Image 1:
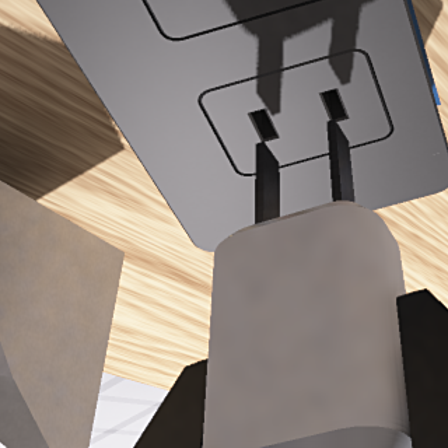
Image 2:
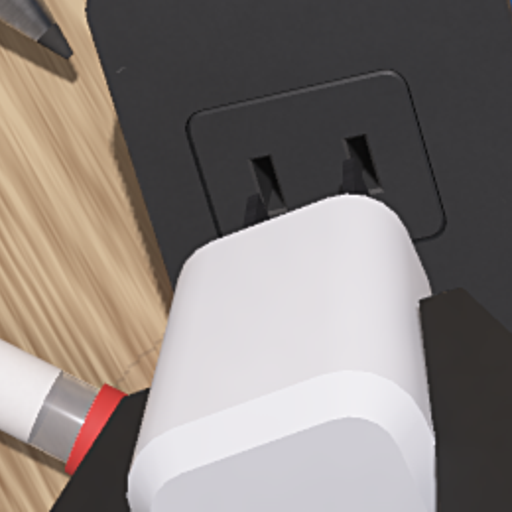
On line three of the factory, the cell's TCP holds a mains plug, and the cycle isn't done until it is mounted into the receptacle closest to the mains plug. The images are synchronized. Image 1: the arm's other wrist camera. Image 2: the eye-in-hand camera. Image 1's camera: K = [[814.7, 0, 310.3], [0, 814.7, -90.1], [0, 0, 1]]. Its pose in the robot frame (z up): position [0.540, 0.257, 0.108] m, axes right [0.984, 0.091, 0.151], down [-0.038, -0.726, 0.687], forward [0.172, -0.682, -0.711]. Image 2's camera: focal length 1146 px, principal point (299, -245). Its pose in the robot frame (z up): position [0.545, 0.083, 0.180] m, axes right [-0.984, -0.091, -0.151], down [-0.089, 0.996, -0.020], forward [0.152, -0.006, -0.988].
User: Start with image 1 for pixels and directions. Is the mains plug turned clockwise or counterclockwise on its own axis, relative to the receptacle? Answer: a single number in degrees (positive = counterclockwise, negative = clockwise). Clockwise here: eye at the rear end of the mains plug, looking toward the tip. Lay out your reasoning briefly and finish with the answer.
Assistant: Across its tip, its midline runs from (263, 153) to (342, 128)
Matched to the receptacle, that would run from (261, 149) to (343, 131)
So it's rolled about 7° counterclockwise
Answer: 7
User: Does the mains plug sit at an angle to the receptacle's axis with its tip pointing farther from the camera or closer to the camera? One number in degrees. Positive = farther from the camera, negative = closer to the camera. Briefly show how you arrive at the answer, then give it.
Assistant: If it were straight, the mains plug would be seen about 50° from end-on
It's seen about 51° from end-on
Its rear end leans 51 - 50 = 1° farther from the camera, so its tip points closer to the camera
Answer: -1
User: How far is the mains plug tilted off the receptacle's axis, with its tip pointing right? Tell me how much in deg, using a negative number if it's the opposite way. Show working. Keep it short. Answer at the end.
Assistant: Tip at (302, 141)
30 mm back along its center line: (309, 318)
If it were straight, that would be at (323, 315)
The difference has a component of 14.0 px left
At about 7.35 px/mm, that's 14.0 / 7.35 = 1.9 mm
Its rear end leans asin(1.9 / 30) = 4° that way, so its tip points right
Answer: 4
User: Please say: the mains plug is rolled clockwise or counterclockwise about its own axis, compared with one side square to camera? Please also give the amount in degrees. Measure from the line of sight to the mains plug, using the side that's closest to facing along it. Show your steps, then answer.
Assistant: Across its tip, its midline runs from (263, 153) to (342, 128)
Square to the camera, that would run from (259, 143) to (345, 138)
So it's rolled about 22° counterclockwise
Answer: 22 deg counterclockwise
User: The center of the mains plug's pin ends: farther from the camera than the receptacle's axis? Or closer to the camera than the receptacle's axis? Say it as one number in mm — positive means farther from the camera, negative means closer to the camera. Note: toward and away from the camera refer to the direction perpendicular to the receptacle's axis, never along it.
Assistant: 0.0
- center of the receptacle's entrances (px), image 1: (299, 115)
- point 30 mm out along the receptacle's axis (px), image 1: (318, 278)
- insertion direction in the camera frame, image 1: [-0.10, -0.56, 0.82]
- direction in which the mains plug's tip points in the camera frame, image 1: [-0.04, -0.58, 0.81]
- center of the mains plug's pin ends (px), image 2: (310, 197)
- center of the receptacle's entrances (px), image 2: (315, 175)
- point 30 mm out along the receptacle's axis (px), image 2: (288, 324)
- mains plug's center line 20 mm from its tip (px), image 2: (304, 293)
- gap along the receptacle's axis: 5.5 mm
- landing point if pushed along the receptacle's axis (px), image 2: (314, 175)
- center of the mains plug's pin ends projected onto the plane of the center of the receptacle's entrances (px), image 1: (299, 115)
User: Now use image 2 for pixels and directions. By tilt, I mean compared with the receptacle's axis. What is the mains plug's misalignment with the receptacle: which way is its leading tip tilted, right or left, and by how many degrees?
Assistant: Left, 3 degrees
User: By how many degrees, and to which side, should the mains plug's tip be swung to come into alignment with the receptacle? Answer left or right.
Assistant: 3 degrees, right
